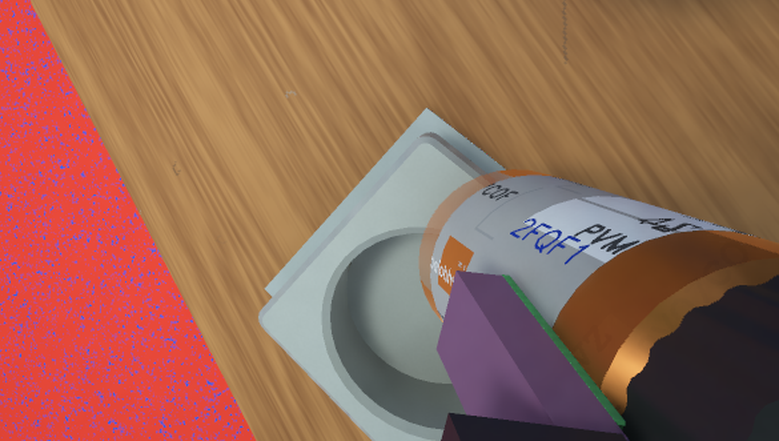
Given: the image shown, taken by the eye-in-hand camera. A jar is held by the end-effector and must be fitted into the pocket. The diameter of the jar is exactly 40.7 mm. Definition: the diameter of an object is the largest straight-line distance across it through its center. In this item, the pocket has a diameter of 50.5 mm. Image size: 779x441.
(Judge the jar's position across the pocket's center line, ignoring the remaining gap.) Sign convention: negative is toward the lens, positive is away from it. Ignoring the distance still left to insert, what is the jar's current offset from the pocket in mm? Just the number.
-22.6

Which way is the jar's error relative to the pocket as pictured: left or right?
Right

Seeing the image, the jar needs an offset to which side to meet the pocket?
The left

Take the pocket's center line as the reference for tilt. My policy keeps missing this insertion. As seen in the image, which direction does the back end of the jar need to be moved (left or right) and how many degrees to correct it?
Left, 20 degrees

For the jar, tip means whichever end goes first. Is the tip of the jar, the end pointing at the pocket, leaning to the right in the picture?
No

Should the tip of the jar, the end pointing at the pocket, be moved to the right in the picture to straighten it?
Yes

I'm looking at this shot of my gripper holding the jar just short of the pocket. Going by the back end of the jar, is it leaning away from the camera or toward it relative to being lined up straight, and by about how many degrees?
Away from the camera, 5°
